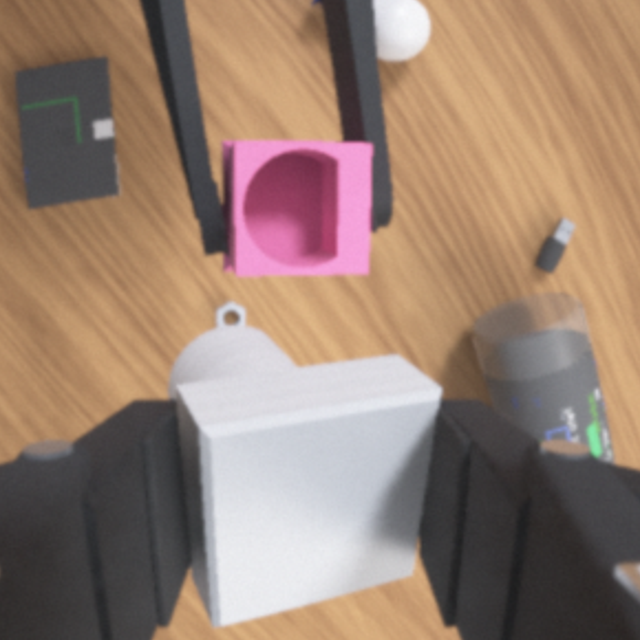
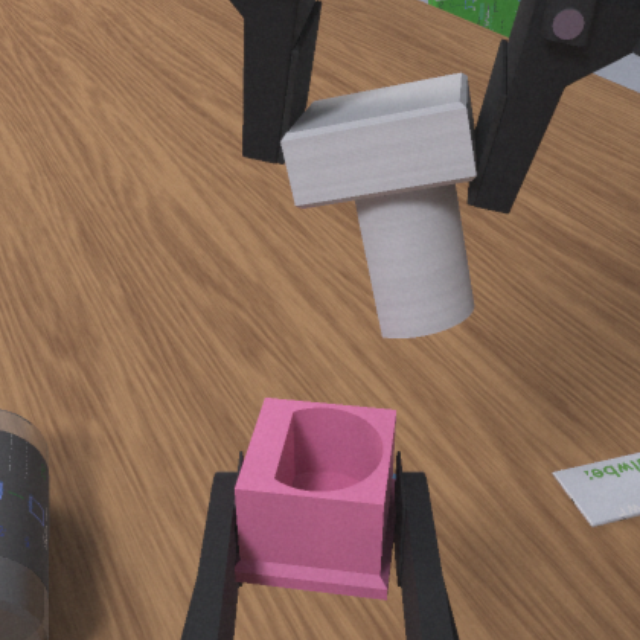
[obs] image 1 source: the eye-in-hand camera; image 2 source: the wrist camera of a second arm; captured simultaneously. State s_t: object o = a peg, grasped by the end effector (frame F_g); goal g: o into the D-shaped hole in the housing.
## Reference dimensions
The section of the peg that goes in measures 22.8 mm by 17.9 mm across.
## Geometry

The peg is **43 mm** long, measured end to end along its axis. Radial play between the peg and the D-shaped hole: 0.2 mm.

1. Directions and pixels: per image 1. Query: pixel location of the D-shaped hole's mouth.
(303, 208)
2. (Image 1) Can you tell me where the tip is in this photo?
(229, 384)
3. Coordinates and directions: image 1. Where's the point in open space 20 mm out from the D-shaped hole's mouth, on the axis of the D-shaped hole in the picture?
(324, 212)
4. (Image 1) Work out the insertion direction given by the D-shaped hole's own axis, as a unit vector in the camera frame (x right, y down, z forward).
[-0.17, -0.38, 0.91]
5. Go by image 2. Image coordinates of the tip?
(417, 313)
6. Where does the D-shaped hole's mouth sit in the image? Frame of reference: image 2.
(320, 447)
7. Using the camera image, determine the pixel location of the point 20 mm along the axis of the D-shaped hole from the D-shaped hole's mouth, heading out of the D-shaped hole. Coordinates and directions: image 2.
(319, 357)
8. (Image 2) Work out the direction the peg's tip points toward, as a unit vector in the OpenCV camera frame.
[0.21, 0.90, 0.39]
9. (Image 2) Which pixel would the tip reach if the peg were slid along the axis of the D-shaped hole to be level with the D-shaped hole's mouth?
(414, 356)
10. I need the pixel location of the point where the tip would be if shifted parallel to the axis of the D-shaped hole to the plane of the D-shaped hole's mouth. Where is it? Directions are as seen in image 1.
(226, 368)
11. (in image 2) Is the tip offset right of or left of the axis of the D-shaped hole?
right
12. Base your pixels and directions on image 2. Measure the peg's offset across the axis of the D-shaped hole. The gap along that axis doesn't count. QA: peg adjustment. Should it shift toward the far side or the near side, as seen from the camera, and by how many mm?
Near side, 30 mm
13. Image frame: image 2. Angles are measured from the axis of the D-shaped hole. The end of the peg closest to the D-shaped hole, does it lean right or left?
It leans right.
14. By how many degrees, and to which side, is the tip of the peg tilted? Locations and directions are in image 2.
12.6° to the right
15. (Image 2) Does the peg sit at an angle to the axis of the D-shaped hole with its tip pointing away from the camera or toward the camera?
toward
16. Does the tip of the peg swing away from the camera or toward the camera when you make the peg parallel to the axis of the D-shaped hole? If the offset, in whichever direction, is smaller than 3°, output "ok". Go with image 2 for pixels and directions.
away
